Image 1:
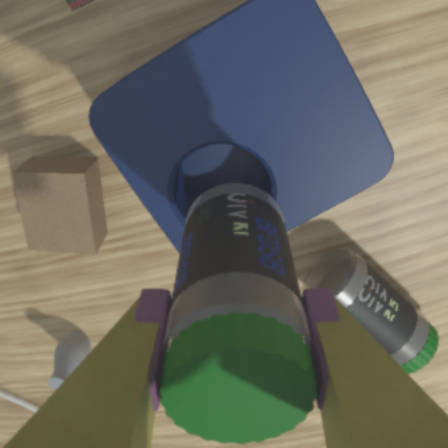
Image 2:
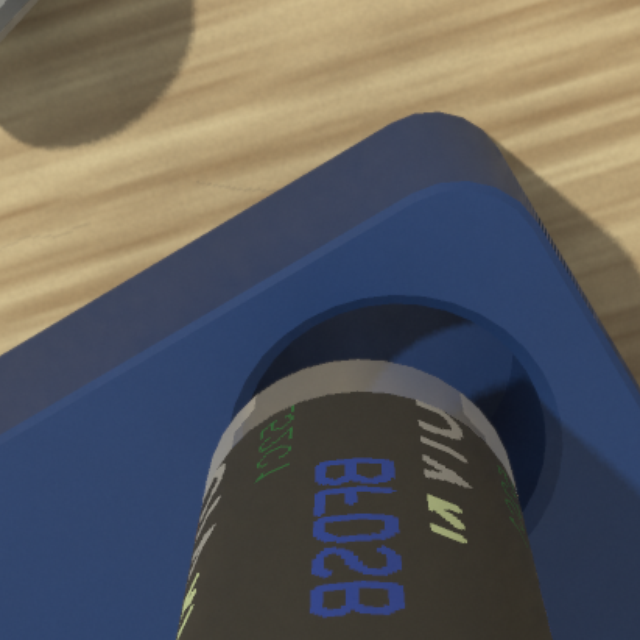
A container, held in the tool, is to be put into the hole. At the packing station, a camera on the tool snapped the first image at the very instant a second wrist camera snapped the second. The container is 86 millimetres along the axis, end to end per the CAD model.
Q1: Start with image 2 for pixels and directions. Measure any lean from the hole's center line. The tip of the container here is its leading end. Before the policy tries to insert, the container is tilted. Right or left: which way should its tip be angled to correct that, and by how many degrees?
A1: Left, 2 degrees
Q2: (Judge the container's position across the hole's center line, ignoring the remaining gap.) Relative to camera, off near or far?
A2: Near
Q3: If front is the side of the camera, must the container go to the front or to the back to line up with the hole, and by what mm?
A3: To the back, 5 mm.
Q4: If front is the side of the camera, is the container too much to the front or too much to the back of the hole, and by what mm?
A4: Too much to the front, 5 mm.
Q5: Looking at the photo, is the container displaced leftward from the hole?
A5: Yes
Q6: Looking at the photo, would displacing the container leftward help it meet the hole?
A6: No
